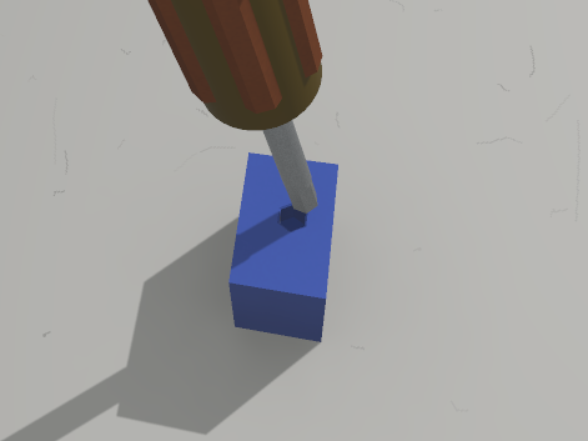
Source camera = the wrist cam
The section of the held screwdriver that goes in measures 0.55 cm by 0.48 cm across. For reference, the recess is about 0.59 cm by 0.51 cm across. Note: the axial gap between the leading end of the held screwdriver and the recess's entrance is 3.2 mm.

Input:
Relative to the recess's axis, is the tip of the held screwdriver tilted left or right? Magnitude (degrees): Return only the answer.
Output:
right, 10°
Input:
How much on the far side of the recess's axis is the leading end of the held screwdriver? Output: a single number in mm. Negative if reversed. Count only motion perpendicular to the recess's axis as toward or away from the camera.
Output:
2.2
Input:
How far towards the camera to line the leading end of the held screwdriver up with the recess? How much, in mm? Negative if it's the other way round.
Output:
2.2
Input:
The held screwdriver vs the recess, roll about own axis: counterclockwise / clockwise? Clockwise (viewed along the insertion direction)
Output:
counterclockwise
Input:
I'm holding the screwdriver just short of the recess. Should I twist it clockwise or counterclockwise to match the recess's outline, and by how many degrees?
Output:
Clockwise, 12 degrees.
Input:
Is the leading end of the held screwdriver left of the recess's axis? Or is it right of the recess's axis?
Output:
right
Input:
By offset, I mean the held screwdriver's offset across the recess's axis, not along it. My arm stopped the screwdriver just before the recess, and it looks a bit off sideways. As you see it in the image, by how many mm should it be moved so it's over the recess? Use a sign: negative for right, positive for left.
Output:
+2.4 mm
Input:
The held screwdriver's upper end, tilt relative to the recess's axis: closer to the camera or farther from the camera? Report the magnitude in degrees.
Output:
0°
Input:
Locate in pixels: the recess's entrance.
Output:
(292, 217)
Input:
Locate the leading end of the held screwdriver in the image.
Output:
(305, 201)
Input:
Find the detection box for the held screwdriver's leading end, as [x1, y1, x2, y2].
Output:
[292, 189, 317, 213]
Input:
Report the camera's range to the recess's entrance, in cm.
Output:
19.5 cm
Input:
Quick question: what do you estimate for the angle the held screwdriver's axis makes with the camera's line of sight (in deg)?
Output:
26°
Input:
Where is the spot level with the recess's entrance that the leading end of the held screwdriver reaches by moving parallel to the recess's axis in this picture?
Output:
(304, 208)
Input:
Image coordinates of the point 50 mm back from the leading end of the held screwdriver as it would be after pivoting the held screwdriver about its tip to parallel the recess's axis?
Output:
(311, 70)
